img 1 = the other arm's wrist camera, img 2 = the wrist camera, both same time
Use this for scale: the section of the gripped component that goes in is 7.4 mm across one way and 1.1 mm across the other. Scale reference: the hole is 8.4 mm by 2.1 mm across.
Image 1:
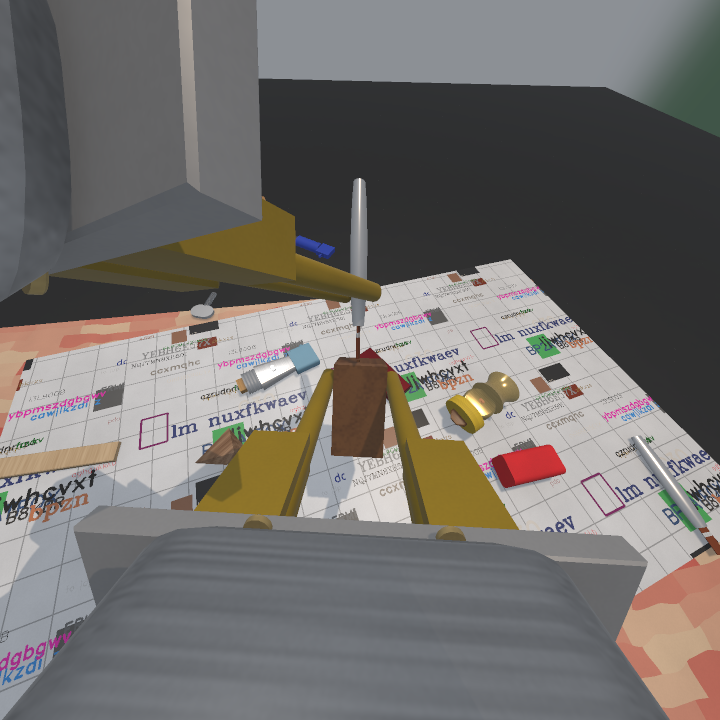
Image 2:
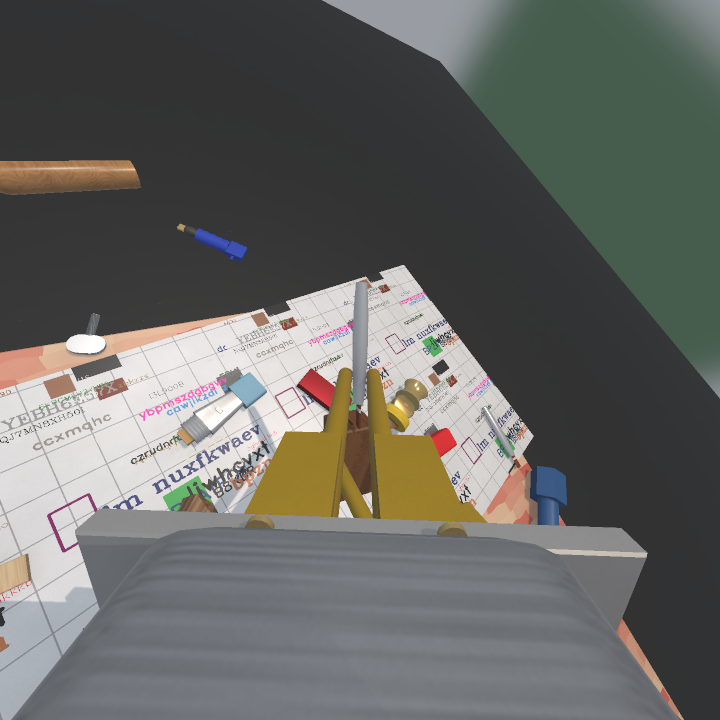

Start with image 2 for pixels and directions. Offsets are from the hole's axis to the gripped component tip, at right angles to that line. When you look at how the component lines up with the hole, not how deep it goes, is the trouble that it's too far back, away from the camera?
No

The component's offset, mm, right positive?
5.1 mm

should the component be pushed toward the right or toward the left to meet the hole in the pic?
toward the left

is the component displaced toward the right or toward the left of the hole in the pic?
toward the right

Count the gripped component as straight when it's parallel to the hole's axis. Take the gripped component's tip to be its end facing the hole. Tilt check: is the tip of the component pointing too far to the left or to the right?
right

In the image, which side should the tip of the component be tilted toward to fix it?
Left

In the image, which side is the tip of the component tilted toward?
Right
